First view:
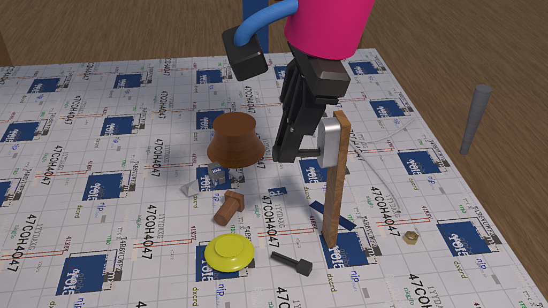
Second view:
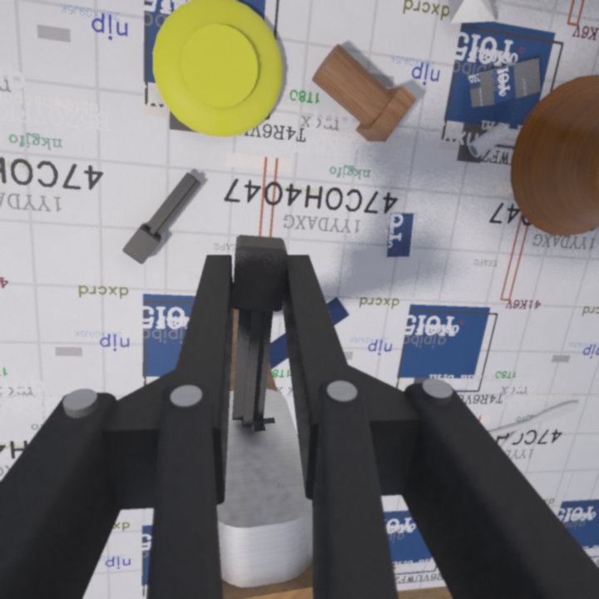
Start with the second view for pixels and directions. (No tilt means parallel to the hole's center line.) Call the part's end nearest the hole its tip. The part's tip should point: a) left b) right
b
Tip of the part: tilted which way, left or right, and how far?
5° to the left
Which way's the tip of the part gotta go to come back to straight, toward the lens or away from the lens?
Toward
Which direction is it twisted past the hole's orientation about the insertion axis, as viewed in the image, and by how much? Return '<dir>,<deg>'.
clockwise,5
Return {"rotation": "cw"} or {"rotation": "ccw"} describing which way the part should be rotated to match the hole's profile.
{"rotation": "ccw"}
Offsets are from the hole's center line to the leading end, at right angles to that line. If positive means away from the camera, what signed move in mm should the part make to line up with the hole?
-1 mm
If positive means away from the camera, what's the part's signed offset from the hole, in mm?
+1 mm
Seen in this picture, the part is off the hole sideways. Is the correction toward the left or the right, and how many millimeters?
Toward the right, 3 mm
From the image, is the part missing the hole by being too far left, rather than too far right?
Yes
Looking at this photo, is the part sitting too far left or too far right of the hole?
It's sitting too far left.
